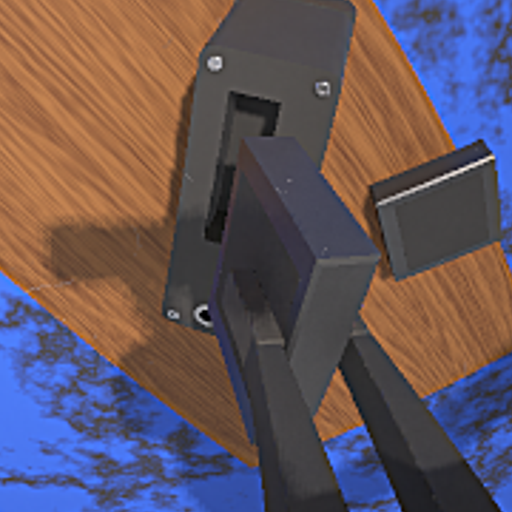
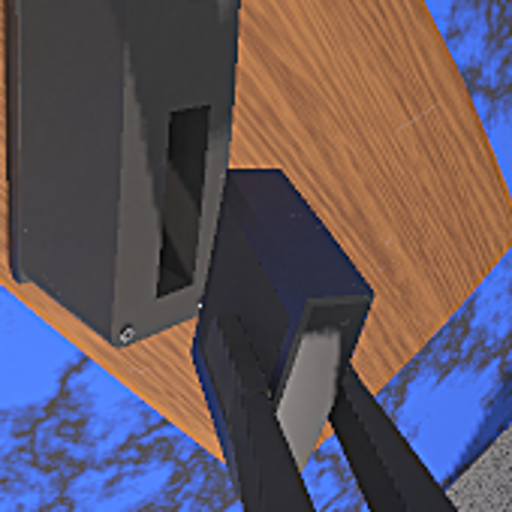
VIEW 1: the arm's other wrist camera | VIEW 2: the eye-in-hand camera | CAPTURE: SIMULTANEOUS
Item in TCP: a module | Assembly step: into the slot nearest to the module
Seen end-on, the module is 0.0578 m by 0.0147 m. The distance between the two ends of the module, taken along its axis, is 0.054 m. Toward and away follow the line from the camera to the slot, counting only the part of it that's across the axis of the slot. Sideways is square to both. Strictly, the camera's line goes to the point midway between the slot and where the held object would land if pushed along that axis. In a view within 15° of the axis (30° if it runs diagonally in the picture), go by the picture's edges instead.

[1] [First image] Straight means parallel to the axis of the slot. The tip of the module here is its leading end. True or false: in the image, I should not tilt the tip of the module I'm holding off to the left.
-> True
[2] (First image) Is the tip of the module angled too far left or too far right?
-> Too far left
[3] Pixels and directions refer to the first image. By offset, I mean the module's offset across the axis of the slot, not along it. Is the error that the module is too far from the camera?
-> No
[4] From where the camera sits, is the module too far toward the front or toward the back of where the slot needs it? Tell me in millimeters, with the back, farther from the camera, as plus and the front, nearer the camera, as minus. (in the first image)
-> -6.2 mm
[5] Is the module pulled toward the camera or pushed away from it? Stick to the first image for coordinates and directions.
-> pulled
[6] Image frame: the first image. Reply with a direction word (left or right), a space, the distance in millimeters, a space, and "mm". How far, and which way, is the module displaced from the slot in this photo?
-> right 8.0 mm
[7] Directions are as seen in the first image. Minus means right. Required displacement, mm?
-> 8.0 mm
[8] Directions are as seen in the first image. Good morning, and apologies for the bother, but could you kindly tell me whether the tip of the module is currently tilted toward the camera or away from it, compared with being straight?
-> Away
